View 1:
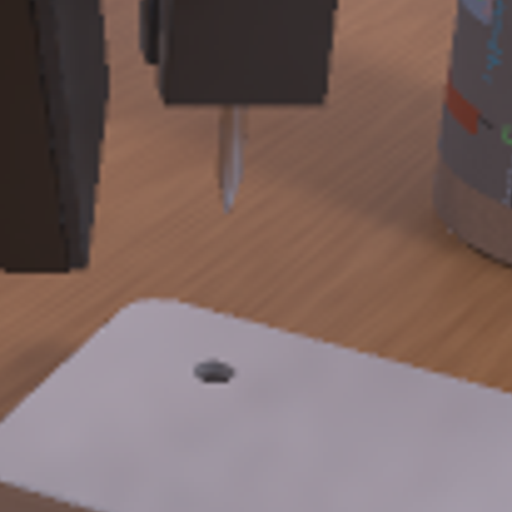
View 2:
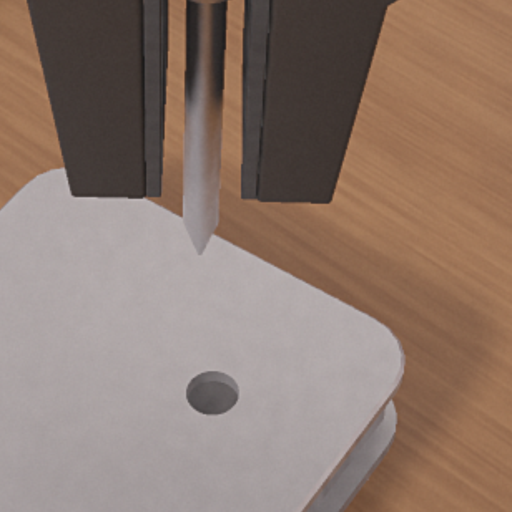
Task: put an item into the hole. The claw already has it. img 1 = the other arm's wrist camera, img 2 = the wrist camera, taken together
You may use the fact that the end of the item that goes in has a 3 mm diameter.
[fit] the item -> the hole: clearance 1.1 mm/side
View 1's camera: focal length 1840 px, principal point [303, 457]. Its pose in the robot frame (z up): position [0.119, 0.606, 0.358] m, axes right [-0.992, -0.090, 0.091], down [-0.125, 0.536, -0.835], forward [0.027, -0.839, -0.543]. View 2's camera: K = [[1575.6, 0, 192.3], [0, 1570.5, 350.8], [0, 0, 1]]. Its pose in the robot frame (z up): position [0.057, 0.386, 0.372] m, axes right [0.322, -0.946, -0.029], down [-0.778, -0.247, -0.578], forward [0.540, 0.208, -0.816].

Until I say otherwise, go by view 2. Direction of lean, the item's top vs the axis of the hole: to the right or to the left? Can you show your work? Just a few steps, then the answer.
Lower end at [199, 253]
20 mm back along its center line: [204, 87]
If it were straight, that would be at [193, 87]
The difference has a component of 11.2 px to the right
At about 13.24 px/mm, that's 11.2 / 13.24 = 0.8 mm
Its top leans asin(0.8 / 20) = 2° that way, so its lower end points to the left
Answer: right
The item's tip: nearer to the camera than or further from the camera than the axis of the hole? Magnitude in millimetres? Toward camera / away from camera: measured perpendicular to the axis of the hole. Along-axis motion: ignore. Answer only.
further, 0.1 mm
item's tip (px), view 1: [227, 212]
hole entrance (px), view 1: [214, 372]
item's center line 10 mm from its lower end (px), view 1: [232, 128]
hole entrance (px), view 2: [212, 392]
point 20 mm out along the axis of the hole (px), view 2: [208, 265]
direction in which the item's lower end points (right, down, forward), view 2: [-0.01, 0.58, 0.82]
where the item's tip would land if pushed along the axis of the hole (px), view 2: [205, 392]
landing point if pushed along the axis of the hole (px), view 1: [214, 375]
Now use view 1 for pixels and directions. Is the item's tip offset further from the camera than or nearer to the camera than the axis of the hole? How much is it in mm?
nearer, 0.7 mm
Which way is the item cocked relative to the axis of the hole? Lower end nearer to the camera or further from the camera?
nearer
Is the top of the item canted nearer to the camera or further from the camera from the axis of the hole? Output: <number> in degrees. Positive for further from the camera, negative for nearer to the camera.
2
